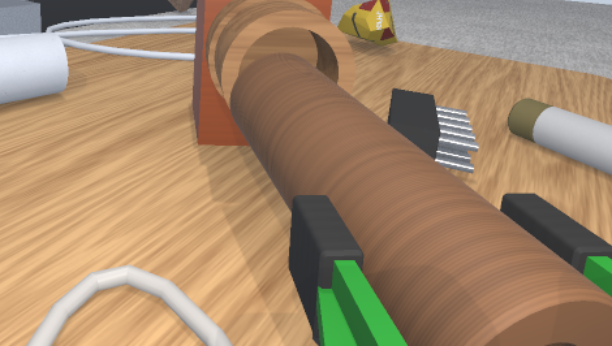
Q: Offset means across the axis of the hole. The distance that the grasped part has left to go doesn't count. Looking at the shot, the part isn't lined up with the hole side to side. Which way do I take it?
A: Right
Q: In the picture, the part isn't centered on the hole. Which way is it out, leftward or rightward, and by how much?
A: Leftward, 4.2 mm
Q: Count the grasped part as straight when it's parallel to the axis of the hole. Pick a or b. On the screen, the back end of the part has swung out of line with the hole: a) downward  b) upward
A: a
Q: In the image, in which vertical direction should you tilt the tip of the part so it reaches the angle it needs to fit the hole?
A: Down
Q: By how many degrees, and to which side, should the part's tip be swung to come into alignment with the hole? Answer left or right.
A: 9 degrees, right
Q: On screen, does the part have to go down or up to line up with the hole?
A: Up
